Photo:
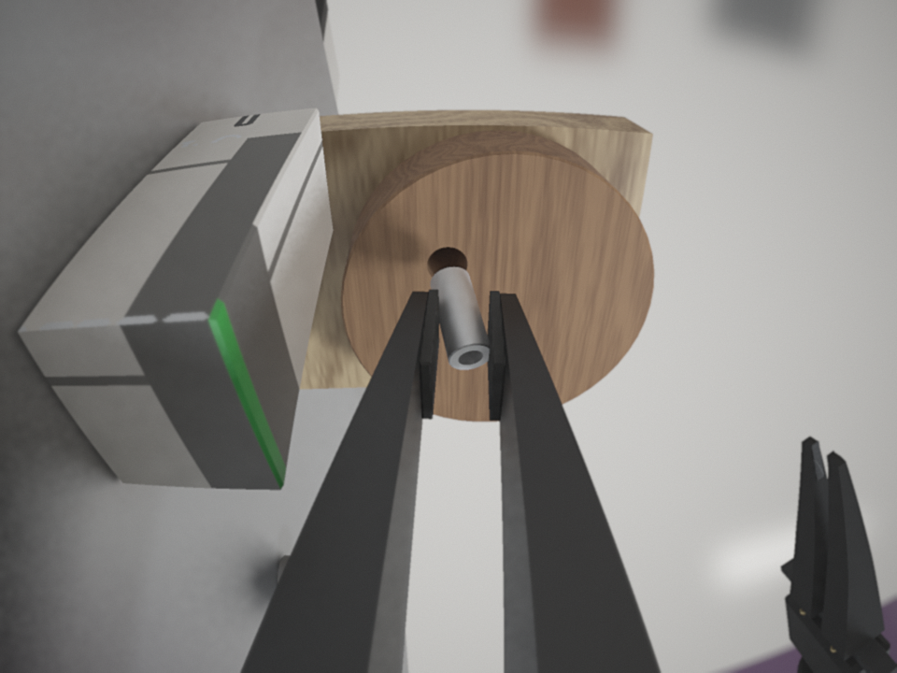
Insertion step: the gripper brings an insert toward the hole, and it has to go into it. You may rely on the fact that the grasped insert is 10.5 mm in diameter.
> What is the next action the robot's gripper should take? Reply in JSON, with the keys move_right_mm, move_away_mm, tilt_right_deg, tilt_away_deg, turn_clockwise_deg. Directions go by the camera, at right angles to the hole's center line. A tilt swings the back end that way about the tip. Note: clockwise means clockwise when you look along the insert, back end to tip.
{"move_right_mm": -0.1, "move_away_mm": 0.9, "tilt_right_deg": -5, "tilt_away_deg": -18, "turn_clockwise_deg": 0}

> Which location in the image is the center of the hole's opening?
(447, 265)

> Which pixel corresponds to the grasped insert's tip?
(449, 281)

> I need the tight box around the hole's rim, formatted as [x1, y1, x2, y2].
[427, 246, 467, 282]

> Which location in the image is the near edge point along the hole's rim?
(444, 247)

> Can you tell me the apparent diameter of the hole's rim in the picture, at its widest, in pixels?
41 px

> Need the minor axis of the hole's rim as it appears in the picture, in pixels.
36 px

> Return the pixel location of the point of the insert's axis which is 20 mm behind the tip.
(466, 342)

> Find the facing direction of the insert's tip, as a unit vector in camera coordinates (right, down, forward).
[-0.20, -0.79, 0.58]

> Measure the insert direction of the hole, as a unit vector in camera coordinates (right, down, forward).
[-0.07, -0.60, 0.80]

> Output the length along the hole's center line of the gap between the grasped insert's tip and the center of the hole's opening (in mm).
10.4 mm

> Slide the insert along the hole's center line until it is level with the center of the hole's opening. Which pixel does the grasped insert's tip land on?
(447, 262)

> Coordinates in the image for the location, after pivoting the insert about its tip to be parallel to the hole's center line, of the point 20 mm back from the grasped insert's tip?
(456, 325)

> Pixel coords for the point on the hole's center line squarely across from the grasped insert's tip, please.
(450, 284)

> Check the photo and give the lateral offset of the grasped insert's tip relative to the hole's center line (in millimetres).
0.9 mm
